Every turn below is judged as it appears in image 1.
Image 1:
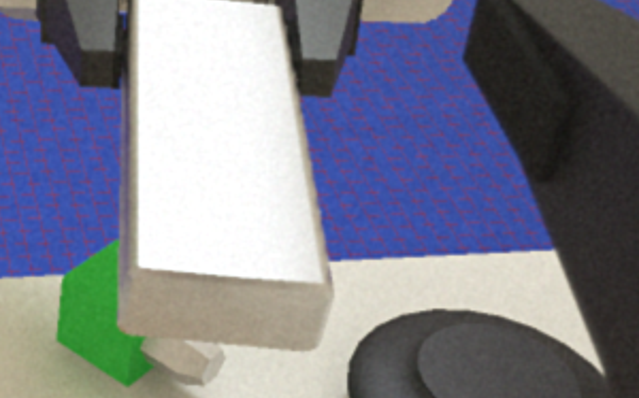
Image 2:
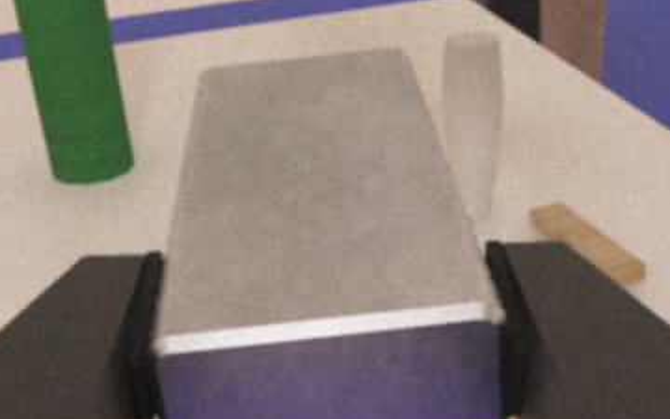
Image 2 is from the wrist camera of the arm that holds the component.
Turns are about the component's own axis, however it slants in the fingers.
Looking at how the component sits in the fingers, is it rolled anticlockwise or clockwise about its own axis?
Clockwise
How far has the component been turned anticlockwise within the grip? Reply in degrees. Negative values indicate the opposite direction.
-4
